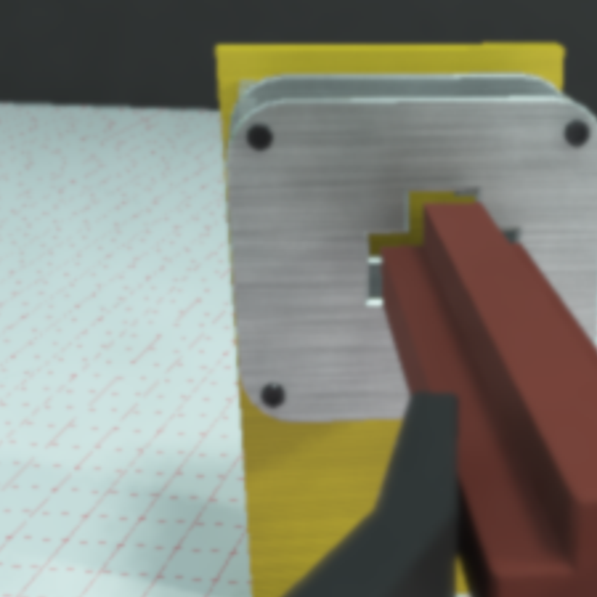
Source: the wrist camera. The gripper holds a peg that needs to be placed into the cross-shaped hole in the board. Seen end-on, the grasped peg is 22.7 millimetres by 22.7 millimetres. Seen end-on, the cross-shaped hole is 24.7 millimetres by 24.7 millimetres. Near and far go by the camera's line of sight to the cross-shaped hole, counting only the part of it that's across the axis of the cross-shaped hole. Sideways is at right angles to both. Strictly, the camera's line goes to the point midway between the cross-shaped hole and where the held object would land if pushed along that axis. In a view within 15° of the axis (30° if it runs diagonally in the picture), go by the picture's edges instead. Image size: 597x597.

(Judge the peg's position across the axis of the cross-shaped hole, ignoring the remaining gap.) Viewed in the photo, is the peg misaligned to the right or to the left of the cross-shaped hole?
Right
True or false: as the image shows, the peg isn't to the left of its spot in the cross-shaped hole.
True
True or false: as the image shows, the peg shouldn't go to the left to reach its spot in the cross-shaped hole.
False
